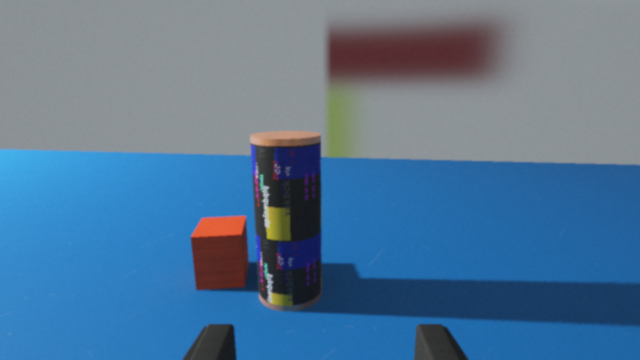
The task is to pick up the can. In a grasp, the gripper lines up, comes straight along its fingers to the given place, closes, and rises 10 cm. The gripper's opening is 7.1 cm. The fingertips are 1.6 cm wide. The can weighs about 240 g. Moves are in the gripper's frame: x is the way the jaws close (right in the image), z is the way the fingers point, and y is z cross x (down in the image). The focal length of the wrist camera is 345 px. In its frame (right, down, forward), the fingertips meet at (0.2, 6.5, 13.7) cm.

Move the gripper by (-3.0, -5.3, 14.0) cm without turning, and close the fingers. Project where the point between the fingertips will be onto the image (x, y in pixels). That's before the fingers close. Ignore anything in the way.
(284, 154)

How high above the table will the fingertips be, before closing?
12.0 cm

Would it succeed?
Yes.
